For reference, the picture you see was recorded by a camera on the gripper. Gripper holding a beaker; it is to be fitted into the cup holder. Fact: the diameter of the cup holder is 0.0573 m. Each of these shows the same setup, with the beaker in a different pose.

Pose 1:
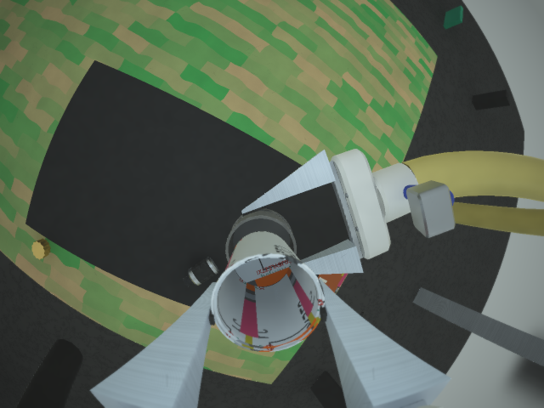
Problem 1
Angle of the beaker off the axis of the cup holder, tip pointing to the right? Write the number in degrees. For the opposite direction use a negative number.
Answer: -3
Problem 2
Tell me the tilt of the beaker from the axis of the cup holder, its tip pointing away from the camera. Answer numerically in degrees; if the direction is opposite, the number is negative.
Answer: +2
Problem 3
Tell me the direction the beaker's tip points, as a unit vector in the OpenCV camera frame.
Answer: [-0.08, -0.06, 0.99]

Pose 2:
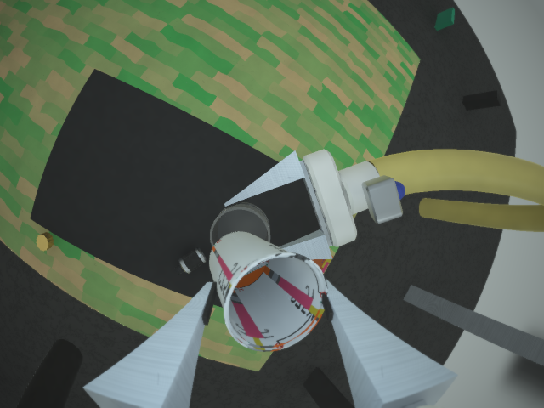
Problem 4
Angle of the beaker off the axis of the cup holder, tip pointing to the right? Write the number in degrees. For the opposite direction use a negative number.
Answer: -19
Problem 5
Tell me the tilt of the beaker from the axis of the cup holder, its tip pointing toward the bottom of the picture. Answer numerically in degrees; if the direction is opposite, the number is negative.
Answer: +1
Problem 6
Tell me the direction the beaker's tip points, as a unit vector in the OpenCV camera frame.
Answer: [-0.38, -0.07, 0.92]

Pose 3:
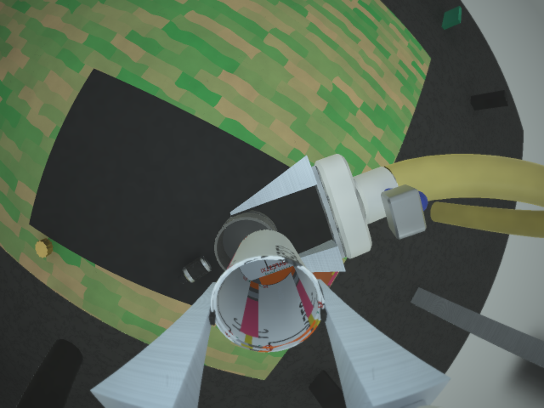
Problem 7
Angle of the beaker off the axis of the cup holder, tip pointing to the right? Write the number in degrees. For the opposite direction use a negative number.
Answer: 0
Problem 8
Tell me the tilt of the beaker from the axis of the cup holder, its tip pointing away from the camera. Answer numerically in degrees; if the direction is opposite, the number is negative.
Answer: 0
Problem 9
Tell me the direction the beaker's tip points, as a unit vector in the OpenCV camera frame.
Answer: [-0.03, -0.09, 1.00]
